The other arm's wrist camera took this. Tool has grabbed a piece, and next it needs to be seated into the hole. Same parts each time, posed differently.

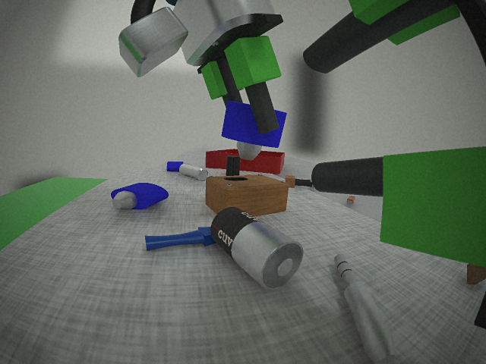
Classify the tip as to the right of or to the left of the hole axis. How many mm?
Right, 8.8 mm
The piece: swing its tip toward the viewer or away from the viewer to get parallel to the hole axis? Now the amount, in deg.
Toward, 13°
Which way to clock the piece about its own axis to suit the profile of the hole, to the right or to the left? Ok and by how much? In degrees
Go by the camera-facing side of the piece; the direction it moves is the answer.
Right, 30°
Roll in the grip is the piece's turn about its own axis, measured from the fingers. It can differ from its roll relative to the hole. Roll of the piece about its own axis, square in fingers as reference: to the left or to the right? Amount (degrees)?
Left, 30°
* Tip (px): (246, 158)
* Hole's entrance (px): (236, 178)
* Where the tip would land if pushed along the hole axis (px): (245, 181)

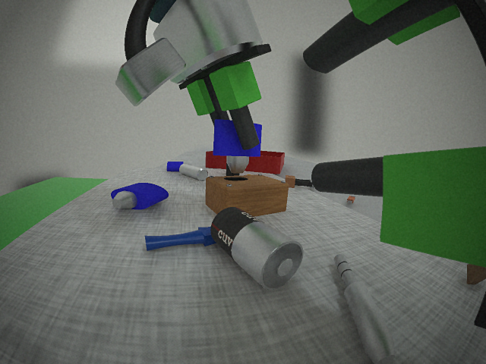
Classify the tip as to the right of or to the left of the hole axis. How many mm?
Right, 0.6 mm
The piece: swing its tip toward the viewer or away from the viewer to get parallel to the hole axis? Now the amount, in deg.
Away, 2°
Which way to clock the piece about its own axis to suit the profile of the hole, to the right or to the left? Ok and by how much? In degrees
Left, 4°
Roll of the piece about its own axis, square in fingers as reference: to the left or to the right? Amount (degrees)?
Left, 5°
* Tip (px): (237, 172)
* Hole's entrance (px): (236, 178)
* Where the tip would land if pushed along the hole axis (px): (236, 179)

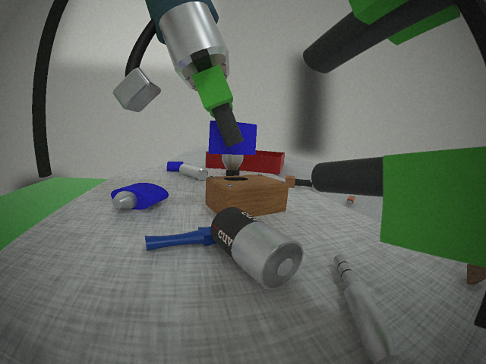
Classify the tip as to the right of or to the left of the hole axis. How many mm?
Left, 4.6 mm
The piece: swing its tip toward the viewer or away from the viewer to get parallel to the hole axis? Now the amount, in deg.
0°
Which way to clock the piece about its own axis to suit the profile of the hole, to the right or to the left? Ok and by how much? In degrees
Right, 2°
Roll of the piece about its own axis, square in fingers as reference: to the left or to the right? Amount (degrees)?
Right, 25°
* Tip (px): (232, 169)
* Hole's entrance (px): (236, 178)
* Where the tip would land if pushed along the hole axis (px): (231, 176)

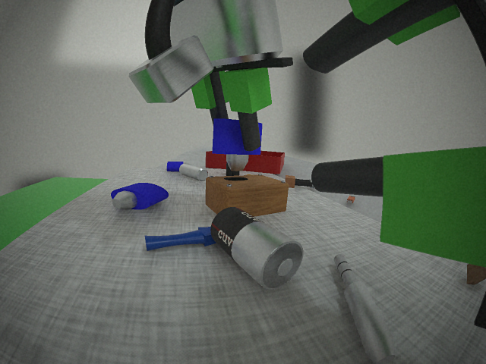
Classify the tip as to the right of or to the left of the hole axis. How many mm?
Right, 0.1 mm
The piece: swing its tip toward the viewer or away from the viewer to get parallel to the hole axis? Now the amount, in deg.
0°
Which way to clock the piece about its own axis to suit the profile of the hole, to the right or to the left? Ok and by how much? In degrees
0°
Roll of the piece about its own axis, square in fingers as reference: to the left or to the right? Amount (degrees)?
Left, 19°
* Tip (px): (236, 170)
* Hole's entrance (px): (236, 178)
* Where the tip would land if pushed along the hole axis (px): (236, 178)

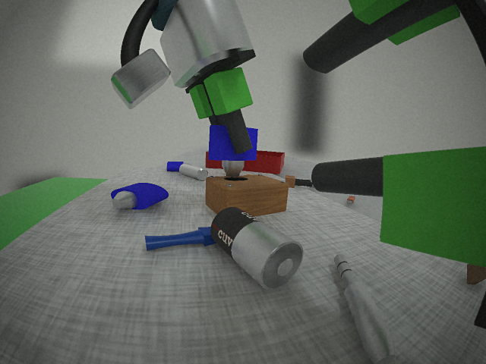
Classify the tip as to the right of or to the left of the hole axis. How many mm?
Left, 3.6 mm
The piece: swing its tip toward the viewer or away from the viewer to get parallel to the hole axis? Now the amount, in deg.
0°
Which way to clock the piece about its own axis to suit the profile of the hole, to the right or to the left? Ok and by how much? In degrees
Left, 1°
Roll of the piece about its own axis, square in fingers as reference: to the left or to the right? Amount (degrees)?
0°
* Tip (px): (232, 176)
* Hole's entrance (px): (236, 178)
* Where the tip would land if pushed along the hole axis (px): (232, 178)

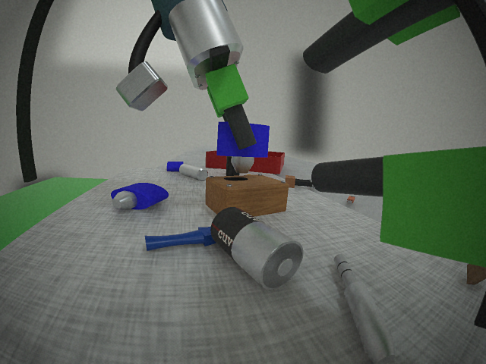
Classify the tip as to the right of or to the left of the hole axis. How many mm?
Right, 5.4 mm
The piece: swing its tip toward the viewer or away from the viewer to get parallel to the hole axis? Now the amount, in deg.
0°
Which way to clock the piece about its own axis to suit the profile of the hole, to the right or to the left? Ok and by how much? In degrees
Right, 13°
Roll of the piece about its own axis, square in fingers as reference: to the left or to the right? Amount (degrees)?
Right, 9°
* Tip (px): (241, 172)
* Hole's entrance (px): (236, 178)
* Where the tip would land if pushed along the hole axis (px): (241, 178)

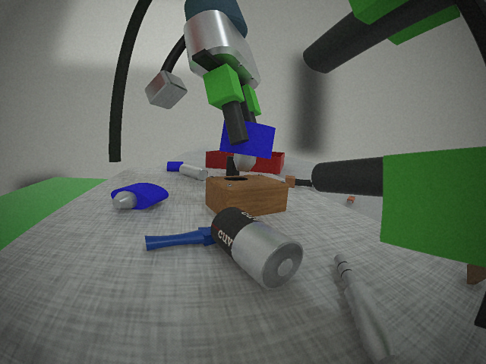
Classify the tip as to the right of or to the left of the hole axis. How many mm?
Right, 6.1 mm
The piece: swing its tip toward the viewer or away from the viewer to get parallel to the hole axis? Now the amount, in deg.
Away, 4°
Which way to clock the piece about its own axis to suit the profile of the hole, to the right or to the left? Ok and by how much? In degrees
Right, 22°
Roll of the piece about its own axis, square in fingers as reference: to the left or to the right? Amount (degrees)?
Right, 30°
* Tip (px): (242, 171)
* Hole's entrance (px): (236, 178)
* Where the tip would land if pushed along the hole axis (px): (242, 178)

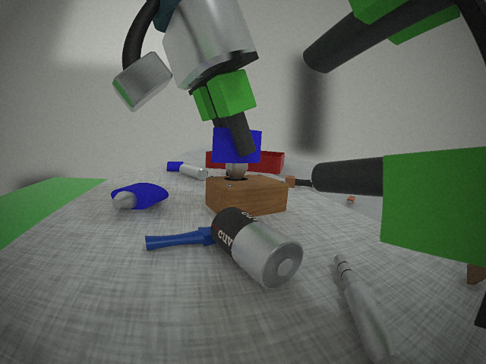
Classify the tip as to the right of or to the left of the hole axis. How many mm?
0.0 mm
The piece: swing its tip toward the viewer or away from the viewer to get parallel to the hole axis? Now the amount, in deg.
0°
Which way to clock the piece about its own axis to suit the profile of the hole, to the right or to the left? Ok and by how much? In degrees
0°
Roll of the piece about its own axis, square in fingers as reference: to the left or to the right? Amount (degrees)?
0°
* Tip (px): (236, 178)
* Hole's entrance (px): (236, 178)
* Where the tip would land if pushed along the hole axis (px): (236, 178)
